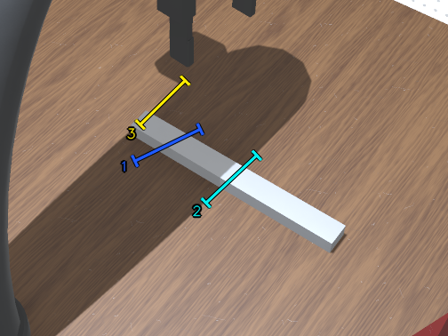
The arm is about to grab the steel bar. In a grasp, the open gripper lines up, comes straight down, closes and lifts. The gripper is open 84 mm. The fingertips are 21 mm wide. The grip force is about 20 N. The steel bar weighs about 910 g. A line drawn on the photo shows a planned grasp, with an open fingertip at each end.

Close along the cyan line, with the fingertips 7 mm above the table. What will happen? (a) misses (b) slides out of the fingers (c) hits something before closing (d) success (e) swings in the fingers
d
